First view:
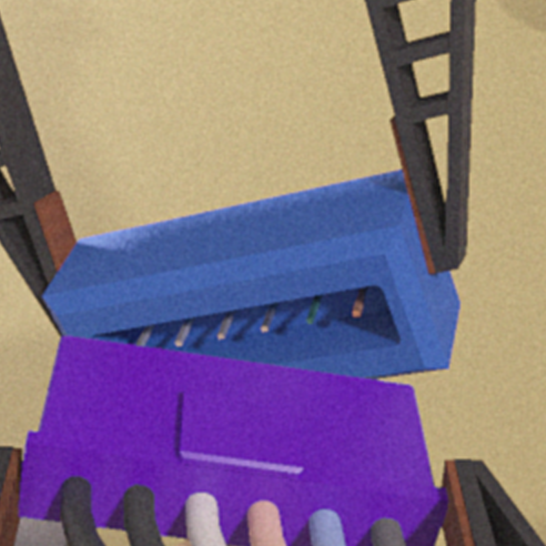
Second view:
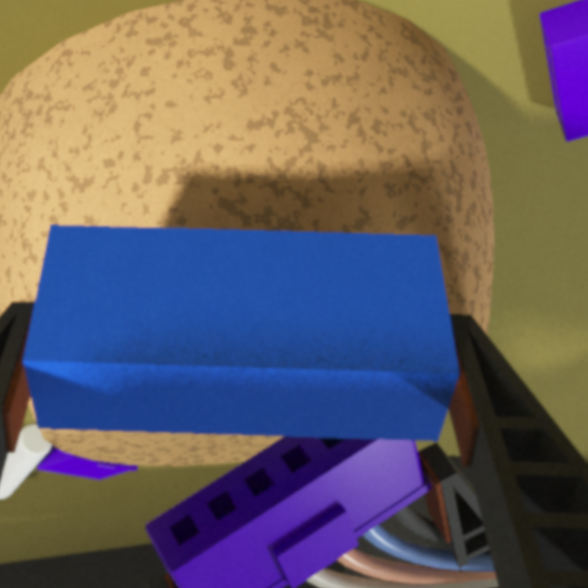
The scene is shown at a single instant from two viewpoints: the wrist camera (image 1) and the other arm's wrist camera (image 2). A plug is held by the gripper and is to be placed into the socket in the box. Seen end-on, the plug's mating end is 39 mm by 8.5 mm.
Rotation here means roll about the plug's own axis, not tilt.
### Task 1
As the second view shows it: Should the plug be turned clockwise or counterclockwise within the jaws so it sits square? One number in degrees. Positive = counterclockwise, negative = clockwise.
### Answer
-8
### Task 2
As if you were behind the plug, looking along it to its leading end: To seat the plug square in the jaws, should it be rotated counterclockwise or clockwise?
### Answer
Counterclockwise
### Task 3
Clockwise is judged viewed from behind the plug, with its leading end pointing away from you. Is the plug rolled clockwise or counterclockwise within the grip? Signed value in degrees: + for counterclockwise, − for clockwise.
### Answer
-8
